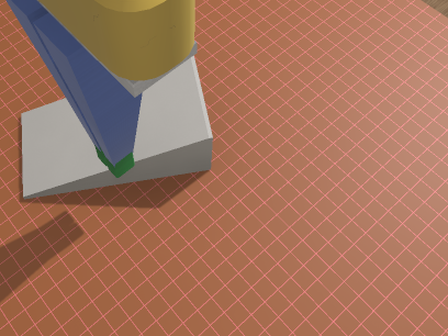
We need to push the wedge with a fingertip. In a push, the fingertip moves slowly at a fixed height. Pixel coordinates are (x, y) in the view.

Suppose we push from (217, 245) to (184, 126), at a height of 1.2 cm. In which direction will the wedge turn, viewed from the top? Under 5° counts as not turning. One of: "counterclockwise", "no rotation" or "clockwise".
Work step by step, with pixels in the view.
In the view, it goes mostly up.
The center of mass is at (136, 127).
The push's line passes right of the center of mass.
Pushing up, right of the center of mass, turns it counterclockwise.
Answer: counterclockwise
